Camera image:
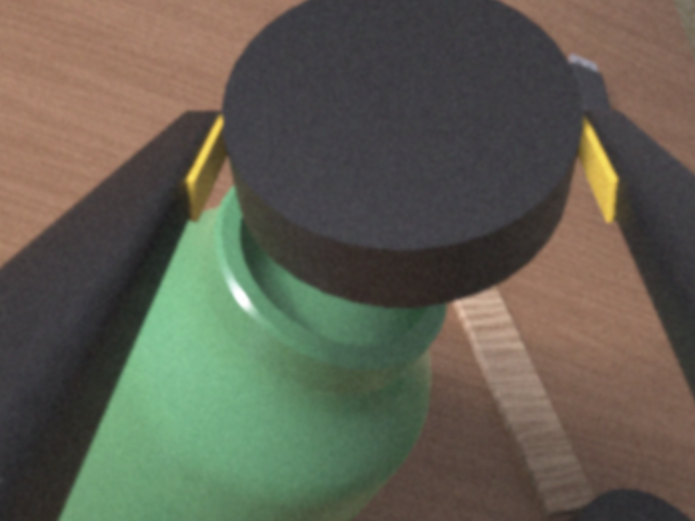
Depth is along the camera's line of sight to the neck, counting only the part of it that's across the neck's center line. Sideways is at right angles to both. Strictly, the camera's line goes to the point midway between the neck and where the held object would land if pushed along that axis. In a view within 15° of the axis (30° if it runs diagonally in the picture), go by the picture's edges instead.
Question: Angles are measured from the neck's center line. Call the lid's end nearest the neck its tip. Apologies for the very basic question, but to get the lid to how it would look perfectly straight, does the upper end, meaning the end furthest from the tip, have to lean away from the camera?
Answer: Yes

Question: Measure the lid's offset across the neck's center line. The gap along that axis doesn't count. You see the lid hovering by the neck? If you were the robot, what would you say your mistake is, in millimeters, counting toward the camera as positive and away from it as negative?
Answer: +12.1 mm

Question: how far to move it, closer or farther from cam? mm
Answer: farther, 12.1 mm

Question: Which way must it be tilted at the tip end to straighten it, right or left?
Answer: left
